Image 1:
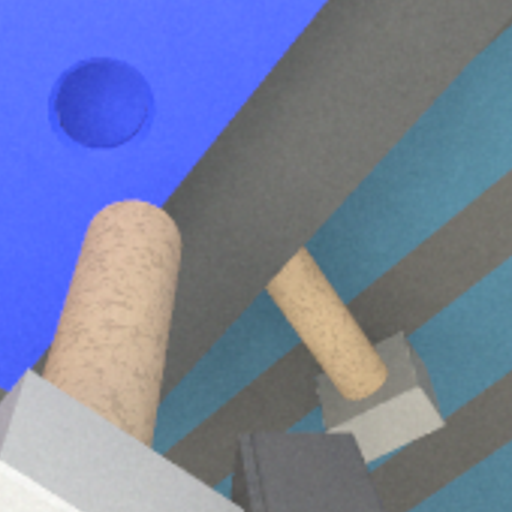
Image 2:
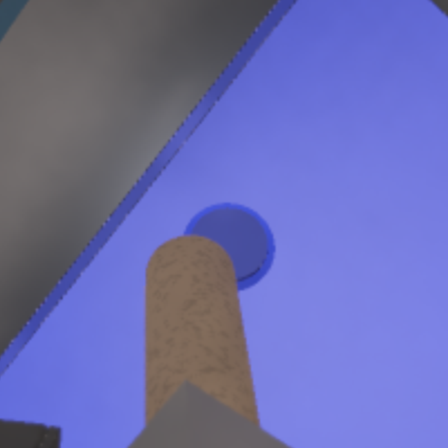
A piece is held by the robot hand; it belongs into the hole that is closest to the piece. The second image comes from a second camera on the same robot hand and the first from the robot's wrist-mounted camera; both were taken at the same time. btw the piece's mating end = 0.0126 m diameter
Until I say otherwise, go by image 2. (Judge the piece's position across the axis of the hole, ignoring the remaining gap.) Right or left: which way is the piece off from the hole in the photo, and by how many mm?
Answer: Left, 5.2 mm

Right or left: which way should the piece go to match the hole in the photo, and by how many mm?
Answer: Right, 5.2 mm

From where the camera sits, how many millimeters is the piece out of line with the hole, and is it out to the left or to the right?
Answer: 5.2 mm, to the left

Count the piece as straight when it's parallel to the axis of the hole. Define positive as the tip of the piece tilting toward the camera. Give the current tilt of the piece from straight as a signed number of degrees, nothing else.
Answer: 2

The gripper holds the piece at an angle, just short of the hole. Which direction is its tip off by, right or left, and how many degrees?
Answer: Left, 6 degrees

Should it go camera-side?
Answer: No.
